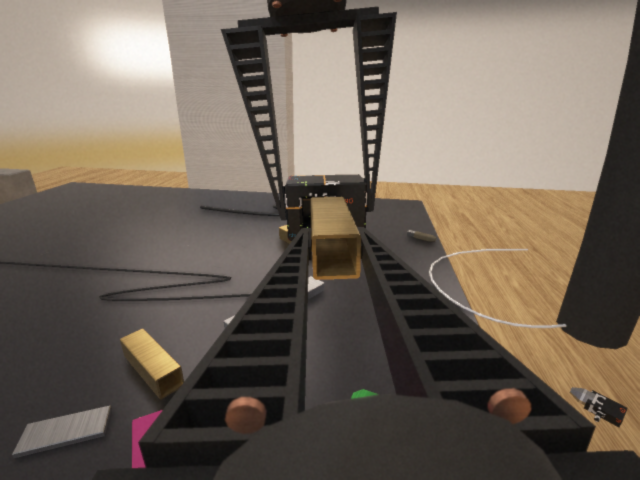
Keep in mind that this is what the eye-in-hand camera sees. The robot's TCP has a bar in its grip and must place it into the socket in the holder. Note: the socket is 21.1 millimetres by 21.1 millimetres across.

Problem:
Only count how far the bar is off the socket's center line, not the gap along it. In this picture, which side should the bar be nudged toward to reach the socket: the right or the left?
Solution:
It should be nudged toward the left.

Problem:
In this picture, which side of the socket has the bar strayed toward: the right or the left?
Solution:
It has strayed toward the right.

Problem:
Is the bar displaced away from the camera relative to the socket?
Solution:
No
